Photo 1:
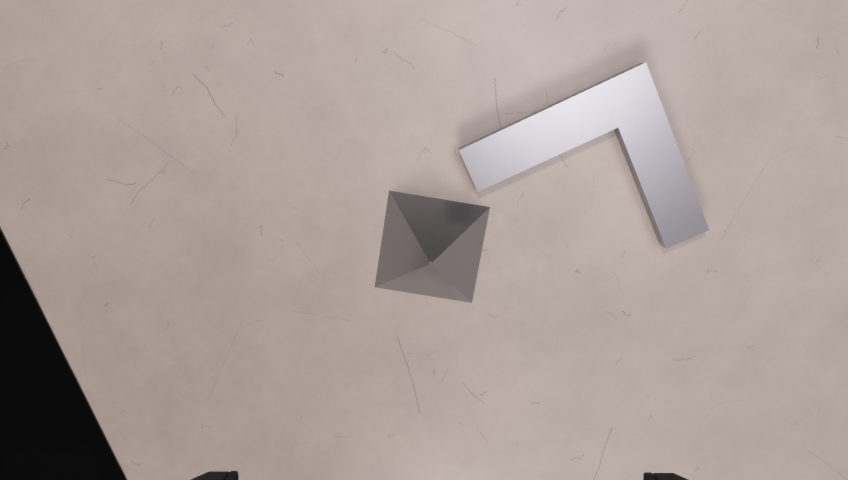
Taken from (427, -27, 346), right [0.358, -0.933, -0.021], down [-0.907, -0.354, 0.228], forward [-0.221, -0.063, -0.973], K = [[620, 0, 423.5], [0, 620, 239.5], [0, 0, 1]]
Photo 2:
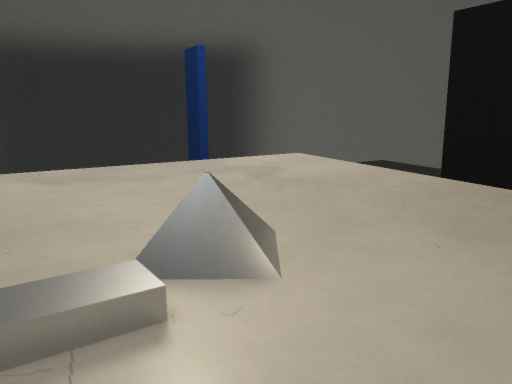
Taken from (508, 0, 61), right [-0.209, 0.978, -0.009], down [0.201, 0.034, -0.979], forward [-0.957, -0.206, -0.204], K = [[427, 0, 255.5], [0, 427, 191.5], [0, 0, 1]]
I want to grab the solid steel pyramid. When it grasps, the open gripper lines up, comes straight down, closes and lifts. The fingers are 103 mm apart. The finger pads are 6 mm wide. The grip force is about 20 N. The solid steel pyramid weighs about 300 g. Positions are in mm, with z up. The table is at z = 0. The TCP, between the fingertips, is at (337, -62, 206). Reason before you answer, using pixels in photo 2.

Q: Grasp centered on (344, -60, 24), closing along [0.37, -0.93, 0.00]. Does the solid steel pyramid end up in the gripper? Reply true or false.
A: Open fingertips: (64, 201) and (315, 190)
Their height above the table: 24 mm
Way in: clear.
The fingers overlap it by 10 mm from their tips.
They meet a corner or a slope.
That's too steep for friction to hold.
Answer: false
